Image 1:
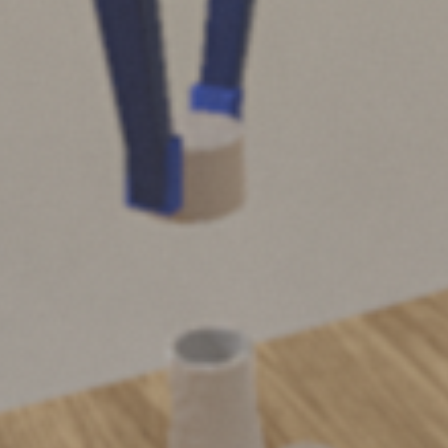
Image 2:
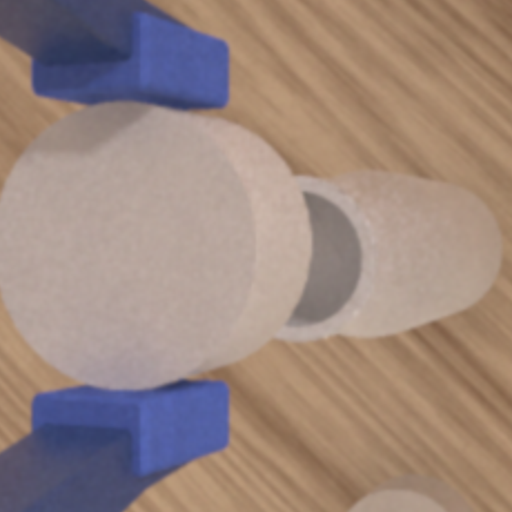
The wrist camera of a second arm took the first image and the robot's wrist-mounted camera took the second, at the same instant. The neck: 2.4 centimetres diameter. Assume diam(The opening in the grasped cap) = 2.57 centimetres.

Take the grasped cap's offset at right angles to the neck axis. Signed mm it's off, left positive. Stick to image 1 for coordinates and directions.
2.3 mm
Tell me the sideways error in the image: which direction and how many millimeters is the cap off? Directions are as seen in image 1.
Left, 2.3 mm
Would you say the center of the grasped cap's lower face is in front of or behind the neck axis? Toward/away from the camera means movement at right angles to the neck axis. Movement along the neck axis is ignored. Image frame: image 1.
In front
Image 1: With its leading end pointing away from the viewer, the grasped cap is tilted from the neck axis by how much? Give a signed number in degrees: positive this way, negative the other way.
0
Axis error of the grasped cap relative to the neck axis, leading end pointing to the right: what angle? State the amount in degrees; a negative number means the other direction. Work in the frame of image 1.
-1
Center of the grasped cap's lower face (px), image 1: [190, 199]
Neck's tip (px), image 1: [209, 345]
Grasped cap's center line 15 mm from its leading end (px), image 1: [187, 144]
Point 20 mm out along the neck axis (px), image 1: [205, 281]
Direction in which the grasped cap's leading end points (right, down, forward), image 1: [0.08, 0.89, 0.44]
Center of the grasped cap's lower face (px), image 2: [190, 242]
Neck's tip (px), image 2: [295, 259]
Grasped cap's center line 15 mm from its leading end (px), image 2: [134, 245]
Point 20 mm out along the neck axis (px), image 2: [251, 262]
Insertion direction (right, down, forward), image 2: [0.34, -0.01, 0.94]
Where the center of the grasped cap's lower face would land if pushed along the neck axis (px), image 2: [303, 239]
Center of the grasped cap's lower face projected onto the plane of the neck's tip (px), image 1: [201, 349]
